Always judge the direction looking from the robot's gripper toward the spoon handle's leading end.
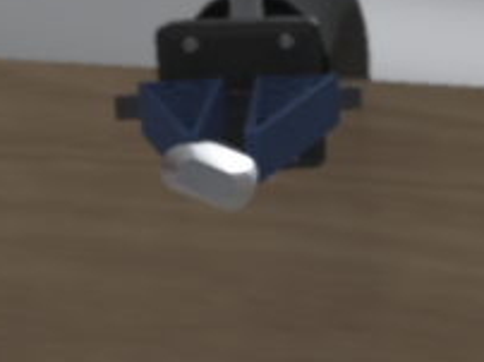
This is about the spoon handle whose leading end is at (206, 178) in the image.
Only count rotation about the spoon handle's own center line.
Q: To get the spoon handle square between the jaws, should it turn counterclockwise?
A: No
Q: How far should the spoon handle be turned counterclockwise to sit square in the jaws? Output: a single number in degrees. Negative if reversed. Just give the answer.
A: -26.4
